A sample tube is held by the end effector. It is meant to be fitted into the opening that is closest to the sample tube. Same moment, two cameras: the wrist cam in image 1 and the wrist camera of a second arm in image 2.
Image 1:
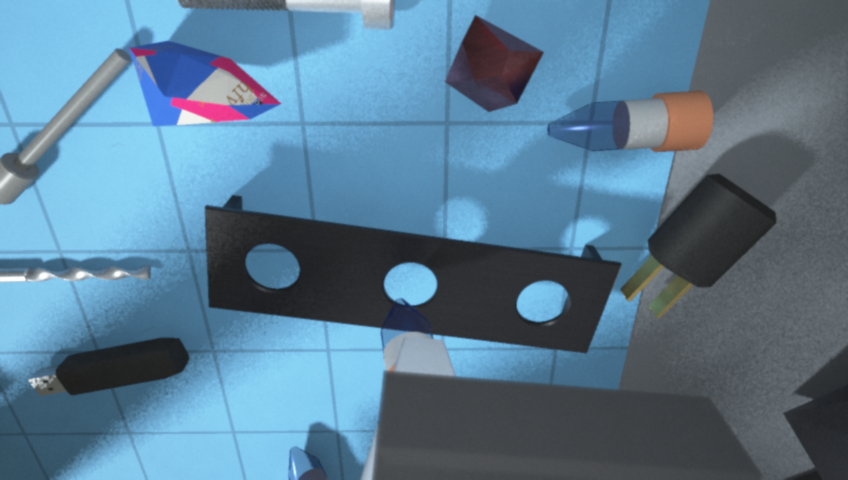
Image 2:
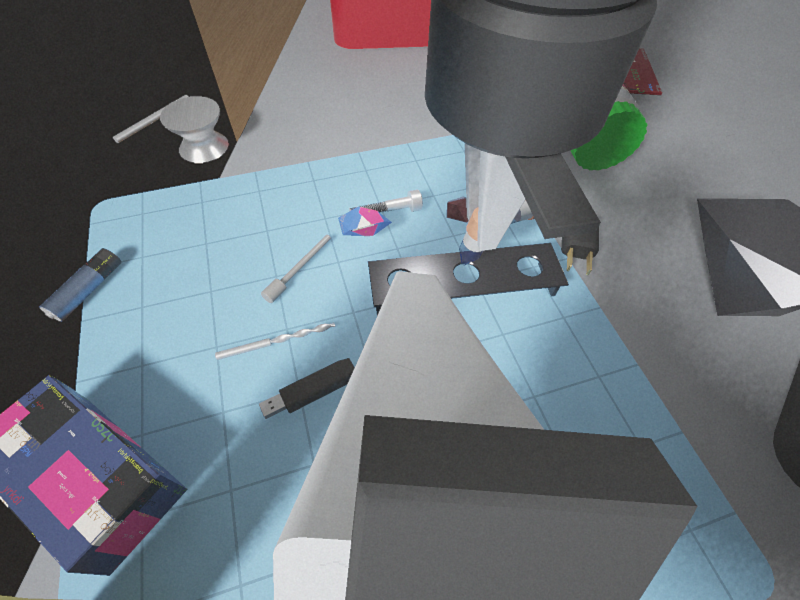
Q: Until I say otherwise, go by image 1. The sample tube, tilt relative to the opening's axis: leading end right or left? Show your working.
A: Leading end at (399, 302)
10 mm back along its center line: (404, 326)
If it were straight, that would be at (398, 324)
The difference has a component of 5.9 px right
At about 3.76 px/mm, that's 5.9 / 3.76 = 1.6 mm
Its back end leans asin(1.6 / 10) = 9° that way, so its leading end points left
So: Left
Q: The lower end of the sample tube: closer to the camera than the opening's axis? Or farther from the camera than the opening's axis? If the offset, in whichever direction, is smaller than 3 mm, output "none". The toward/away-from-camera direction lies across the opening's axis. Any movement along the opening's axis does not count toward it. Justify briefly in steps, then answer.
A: Image 1: leading end at (399, 302), opening at (410, 286)
Image 2: leading end at (463, 263), opening at (466, 272)
Let g be the gap along the axis, d the offset away from image 1's camera, and s the offset to the right in image 1
s ≈ -2.9 mm
In image 1 it looks 4.5 mm out along the axis: 0.55 g + 0.84 d + 0.01 s = 4.5
In image 2 it looks 4.9 mm out along the axis: 0.62 g - 0.68 d + 0.39 s = 4.9
Solving: g = 9.1 mm, d = -0.6 mm
So: none
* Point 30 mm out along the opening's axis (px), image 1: (409, 353)
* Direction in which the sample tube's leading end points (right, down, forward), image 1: [-0.17, -0.52, 0.84]
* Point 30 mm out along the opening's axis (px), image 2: (474, 240)
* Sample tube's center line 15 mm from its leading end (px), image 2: (471, 247)
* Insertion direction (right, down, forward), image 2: [-0.02, 0.55, 0.83]
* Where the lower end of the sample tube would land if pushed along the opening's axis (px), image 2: (461, 272)
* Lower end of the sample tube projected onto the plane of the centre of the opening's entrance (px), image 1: (400, 285)
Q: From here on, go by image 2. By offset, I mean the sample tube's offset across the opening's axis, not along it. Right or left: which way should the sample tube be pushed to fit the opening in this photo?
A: It should be pushed to the right.
